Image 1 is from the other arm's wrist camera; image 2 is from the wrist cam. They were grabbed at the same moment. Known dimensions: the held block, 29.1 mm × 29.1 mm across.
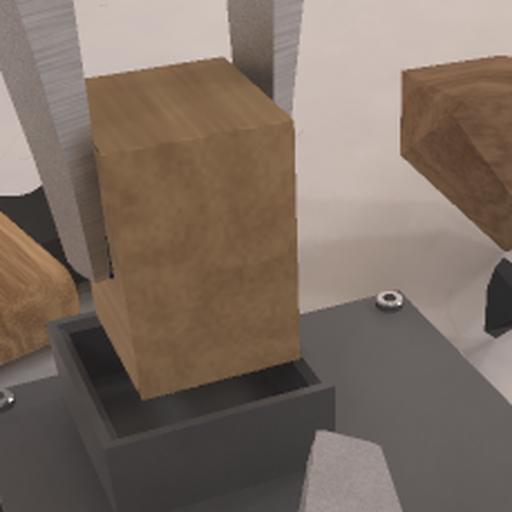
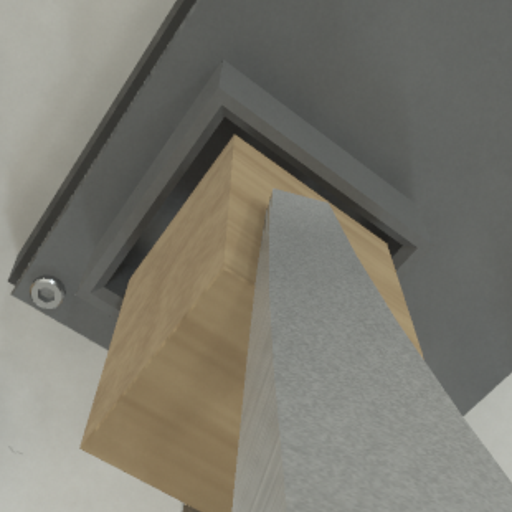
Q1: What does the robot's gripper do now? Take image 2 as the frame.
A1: Move the held block 2.7 mm to the far side. Then guide it straight in.
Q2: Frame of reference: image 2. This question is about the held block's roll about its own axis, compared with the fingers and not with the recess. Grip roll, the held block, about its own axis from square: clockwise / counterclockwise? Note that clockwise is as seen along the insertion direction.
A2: clockwise
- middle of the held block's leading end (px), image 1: [195, 337]
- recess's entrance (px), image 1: [184, 352]
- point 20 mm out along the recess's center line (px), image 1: [171, 253]
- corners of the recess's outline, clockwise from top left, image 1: [66, 326], [239, 286], [310, 380], [118, 432]
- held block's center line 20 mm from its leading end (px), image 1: [184, 236]
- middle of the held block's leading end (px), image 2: [256, 261]
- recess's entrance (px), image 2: [251, 270]
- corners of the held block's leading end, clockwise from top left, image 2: [234, 133], [386, 243], [274, 367], [129, 278]
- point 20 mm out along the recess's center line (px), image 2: [250, 335]
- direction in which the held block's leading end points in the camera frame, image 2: [0.00, -0.54, 0.84]
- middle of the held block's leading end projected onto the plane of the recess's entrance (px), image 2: [256, 255]
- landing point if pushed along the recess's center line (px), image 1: [196, 346]
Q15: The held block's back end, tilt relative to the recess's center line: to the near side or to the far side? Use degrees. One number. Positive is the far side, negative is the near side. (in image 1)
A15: 0
